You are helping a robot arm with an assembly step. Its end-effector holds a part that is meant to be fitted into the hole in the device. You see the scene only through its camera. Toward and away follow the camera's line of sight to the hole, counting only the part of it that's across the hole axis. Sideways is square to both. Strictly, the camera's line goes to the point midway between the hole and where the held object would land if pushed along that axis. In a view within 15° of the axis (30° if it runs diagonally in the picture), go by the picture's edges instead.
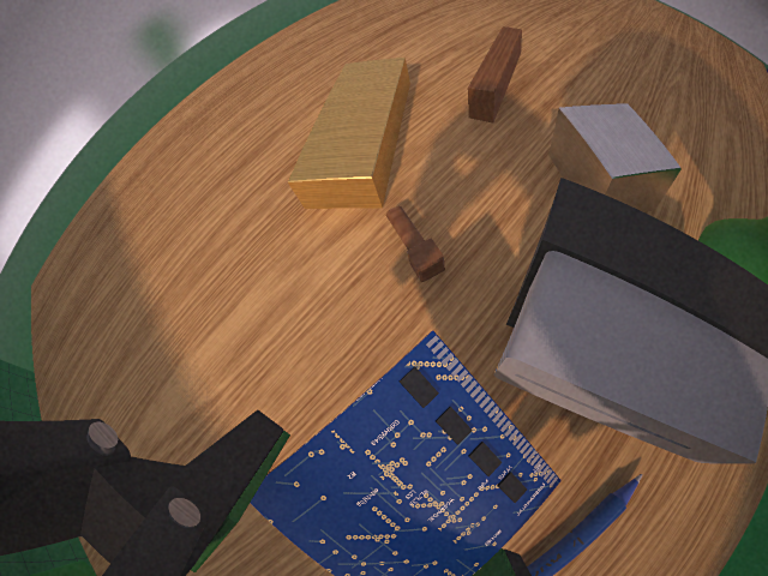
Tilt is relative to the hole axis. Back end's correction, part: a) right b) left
a

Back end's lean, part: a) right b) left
b

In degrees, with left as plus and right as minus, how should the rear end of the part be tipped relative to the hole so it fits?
-13°

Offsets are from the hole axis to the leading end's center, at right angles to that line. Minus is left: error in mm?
-29.6 mm

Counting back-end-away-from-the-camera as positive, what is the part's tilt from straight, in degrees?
-14 degrees

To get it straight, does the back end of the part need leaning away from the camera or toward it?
Away from the camera

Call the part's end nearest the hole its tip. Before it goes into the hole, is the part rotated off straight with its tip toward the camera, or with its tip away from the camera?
It's rotated with its tip away from the camera.
